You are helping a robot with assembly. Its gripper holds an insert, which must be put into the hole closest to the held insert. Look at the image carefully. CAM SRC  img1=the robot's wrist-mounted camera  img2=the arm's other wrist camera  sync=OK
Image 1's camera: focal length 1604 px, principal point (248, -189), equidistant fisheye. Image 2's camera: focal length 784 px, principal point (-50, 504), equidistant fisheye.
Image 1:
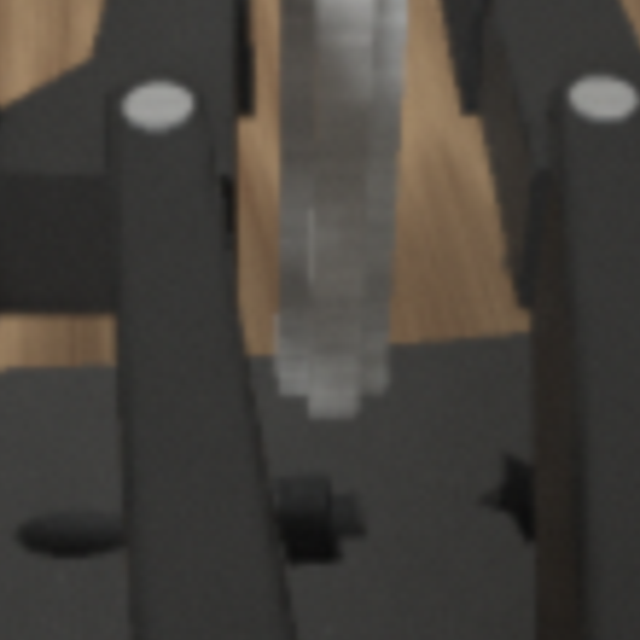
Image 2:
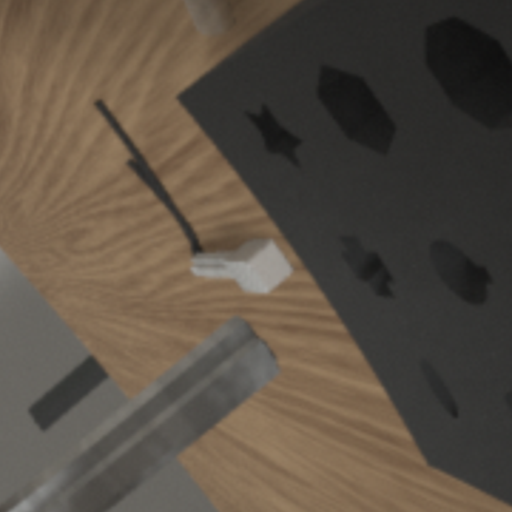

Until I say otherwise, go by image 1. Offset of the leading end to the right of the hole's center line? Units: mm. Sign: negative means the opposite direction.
1

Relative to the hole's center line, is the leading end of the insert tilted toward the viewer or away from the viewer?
toward

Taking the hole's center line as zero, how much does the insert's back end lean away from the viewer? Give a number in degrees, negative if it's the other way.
6

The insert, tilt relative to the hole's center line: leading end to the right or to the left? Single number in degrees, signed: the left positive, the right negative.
-2

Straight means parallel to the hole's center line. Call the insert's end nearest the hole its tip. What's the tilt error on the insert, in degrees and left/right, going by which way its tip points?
2° right

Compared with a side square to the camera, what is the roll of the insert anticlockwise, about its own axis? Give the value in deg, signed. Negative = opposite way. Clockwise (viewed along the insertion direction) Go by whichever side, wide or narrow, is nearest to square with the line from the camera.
4

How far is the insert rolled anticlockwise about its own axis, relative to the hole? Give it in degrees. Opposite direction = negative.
-6

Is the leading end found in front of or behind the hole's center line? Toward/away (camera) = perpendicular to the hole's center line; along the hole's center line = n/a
behind

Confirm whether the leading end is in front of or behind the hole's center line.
behind

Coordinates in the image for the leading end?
(330, 381)

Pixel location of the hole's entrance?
(308, 519)

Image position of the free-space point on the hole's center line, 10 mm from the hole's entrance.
(311, 475)

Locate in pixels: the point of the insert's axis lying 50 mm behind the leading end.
(341, 21)

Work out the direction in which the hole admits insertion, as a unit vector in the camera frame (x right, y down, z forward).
[-0.01, 0.85, 0.53]

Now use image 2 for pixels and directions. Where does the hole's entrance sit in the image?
(367, 266)

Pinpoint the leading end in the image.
(260, 341)

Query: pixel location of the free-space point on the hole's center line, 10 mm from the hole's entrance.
(330, 299)

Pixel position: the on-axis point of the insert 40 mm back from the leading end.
(91, 478)

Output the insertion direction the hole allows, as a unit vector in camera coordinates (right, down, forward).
[0.75, -0.64, -0.18]

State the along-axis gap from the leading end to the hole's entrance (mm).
25 mm

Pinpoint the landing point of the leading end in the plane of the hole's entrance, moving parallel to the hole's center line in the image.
(354, 258)

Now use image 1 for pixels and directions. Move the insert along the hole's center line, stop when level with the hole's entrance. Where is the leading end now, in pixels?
(321, 500)

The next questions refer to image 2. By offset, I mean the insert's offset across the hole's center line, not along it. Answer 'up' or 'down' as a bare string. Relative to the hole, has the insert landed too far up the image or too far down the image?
up
